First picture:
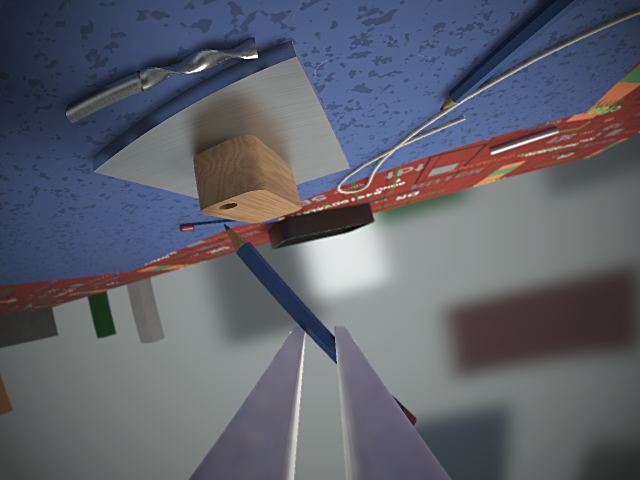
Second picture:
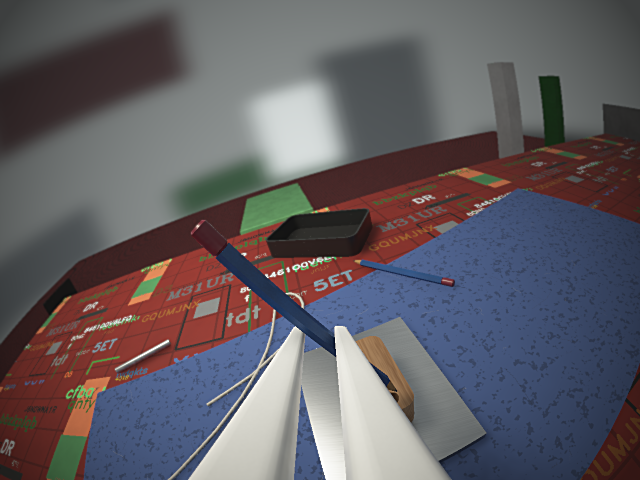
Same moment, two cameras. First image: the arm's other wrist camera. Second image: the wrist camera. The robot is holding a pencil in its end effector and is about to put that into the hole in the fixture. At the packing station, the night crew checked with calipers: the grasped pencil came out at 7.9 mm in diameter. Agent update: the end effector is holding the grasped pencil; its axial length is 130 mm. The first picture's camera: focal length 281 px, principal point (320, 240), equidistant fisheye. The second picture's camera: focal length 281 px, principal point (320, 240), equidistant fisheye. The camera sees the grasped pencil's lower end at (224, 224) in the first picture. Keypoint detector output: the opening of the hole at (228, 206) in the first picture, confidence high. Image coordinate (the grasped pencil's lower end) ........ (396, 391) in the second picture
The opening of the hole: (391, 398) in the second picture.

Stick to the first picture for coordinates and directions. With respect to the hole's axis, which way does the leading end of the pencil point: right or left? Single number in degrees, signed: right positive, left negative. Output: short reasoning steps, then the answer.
Leading end at (224, 224)
50 mm back along its center line: (298, 311)
If it were straight, that would be at (251, 335)
The difference has a component of 51.5 px right
At about 2.31 px/mm, that's 51.5 / 2.31 = 22.3 mm
Its tail end leans asin(22.3 / 50) = 26° that way, so its leading end points left
So: -26
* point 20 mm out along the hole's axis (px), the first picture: (237, 250)
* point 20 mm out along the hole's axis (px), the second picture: (389, 380)
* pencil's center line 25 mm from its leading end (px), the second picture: (371, 373)
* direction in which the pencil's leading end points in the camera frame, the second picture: [0.67, 0.68, 0.31]
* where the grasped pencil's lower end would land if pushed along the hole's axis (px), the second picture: (397, 397)
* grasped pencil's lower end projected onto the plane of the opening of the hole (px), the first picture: (221, 208)

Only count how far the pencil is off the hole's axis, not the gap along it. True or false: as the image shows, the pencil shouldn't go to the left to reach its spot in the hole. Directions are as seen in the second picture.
False

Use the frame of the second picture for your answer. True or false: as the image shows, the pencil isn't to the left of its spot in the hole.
True
